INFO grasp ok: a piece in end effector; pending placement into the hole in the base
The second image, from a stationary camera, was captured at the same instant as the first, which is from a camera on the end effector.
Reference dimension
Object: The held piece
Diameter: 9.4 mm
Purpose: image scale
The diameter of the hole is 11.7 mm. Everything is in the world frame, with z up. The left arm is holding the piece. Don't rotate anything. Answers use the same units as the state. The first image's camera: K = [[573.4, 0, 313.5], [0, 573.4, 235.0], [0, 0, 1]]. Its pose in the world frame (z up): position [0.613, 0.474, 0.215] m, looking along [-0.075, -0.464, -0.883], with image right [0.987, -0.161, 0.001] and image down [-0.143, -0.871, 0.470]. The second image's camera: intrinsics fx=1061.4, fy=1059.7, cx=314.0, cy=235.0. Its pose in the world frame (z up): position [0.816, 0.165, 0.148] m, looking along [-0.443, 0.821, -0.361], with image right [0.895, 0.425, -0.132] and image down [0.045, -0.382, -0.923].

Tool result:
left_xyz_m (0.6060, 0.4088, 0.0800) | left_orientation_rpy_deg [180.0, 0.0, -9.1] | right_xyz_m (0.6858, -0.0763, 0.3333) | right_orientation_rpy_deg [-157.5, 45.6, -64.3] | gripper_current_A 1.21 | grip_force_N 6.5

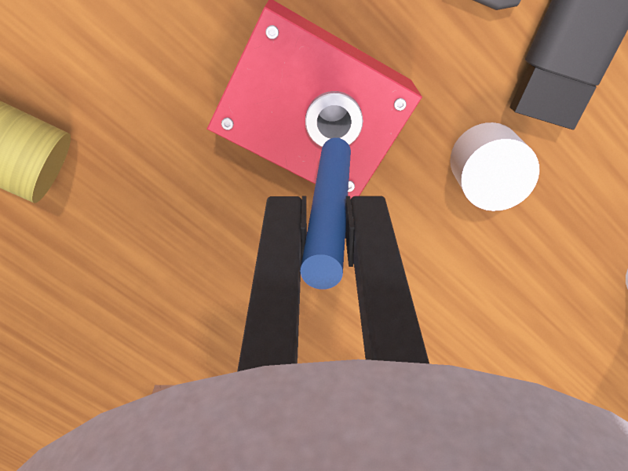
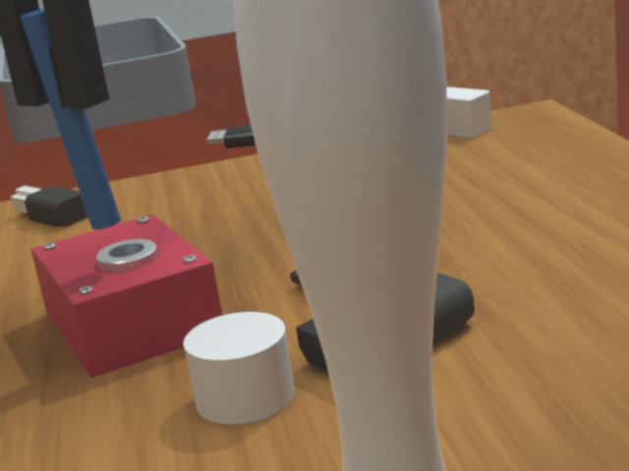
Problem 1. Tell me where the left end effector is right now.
(0.6060, 0.4088, 0.0800)
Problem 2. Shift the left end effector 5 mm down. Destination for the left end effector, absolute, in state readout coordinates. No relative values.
(0.6060, 0.4088, 0.0750)
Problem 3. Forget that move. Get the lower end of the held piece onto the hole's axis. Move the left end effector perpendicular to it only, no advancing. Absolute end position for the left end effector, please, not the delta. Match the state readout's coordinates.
(0.6066, 0.4148, 0.0800)
